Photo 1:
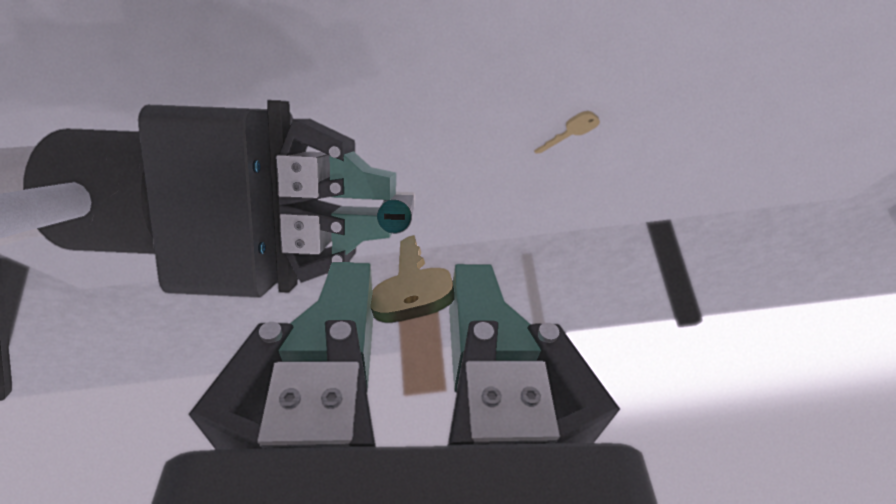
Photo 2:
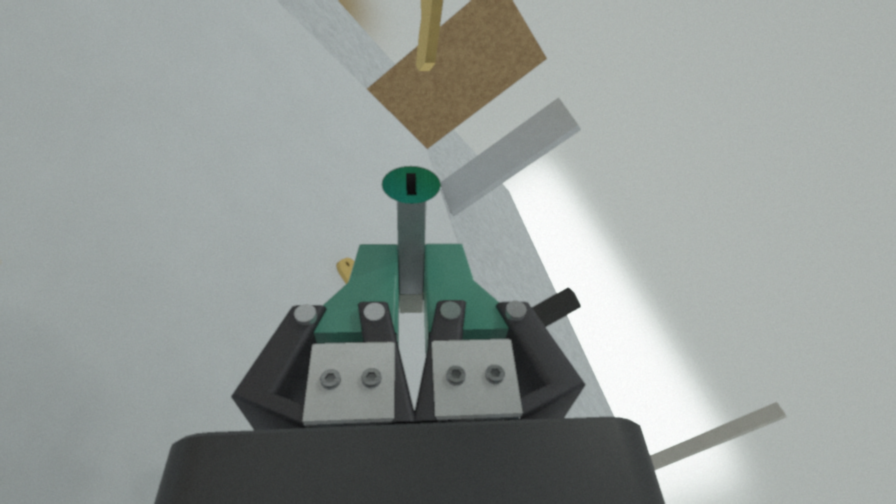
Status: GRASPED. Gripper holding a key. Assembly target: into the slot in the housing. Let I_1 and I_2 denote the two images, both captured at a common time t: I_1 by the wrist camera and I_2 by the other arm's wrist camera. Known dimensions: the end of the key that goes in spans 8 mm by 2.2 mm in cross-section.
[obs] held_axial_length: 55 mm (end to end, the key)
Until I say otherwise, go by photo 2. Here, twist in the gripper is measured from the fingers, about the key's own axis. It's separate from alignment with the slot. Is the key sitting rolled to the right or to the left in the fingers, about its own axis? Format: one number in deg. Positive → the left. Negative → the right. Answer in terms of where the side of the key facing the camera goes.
-15
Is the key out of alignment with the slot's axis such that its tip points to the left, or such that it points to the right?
left
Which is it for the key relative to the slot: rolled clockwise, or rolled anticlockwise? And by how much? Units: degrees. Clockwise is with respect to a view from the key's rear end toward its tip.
15° anticlockwise
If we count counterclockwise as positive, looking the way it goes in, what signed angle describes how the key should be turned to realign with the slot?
-15°
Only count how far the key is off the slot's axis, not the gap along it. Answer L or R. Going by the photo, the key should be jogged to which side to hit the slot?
L
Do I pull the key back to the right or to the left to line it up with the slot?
left
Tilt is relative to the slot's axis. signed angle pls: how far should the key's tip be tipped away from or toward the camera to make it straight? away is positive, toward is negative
+3°
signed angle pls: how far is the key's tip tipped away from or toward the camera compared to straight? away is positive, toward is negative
-3°
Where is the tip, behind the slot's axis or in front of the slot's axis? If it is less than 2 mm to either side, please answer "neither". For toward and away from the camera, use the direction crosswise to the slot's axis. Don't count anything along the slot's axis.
behind
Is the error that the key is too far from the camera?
Yes
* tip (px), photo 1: (412, 238)
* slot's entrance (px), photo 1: (394, 216)
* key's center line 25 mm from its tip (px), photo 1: (412, 265)
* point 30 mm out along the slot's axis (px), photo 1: (387, 234)
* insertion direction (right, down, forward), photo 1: [-0.03, -0.27, 0.96]
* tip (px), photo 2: (422, 68)
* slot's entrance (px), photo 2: (411, 184)
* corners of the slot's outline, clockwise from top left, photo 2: (406, 173), (416, 173), (416, 195), (406, 195)
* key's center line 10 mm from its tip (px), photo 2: (428, 19)
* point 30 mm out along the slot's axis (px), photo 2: (411, 61)
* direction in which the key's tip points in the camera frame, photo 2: [-0.15, 0.71, 0.69]
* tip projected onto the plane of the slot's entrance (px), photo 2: (420, 163)
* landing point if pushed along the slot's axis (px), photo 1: (414, 223)
